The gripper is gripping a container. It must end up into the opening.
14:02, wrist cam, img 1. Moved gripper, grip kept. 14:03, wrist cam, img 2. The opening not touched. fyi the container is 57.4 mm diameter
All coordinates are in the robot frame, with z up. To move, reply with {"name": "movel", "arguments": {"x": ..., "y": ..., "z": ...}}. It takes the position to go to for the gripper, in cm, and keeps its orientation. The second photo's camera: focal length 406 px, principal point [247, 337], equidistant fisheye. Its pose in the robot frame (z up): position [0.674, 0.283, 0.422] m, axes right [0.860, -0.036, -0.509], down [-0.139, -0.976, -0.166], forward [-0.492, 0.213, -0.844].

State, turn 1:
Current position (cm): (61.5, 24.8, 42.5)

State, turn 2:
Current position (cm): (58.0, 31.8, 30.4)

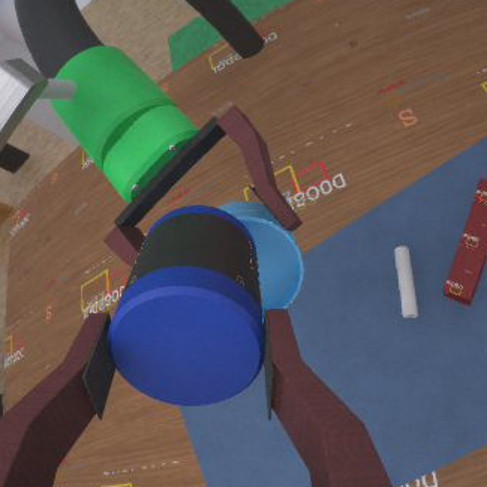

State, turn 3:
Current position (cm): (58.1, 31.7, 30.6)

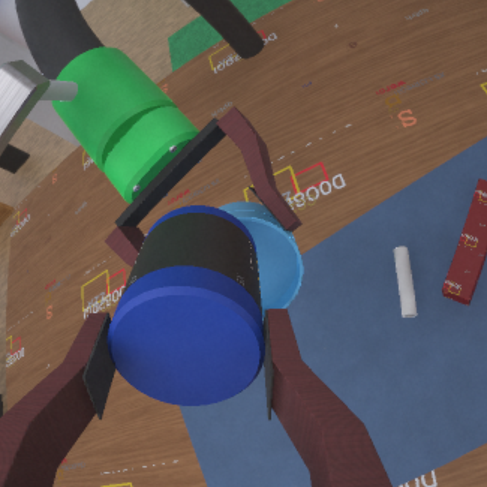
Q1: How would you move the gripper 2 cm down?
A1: {"name": "movel", "arguments": {"x": 58.1, "y": 31.7, "z": 28.6}}
